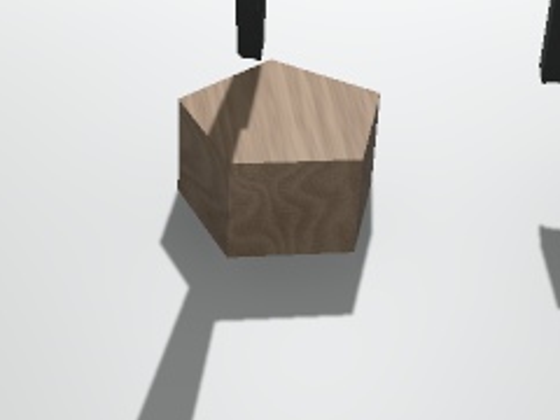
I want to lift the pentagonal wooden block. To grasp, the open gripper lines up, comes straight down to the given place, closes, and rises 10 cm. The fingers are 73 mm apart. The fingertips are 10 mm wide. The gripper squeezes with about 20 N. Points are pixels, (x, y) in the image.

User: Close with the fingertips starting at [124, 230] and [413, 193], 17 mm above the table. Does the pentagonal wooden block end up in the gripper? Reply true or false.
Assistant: false
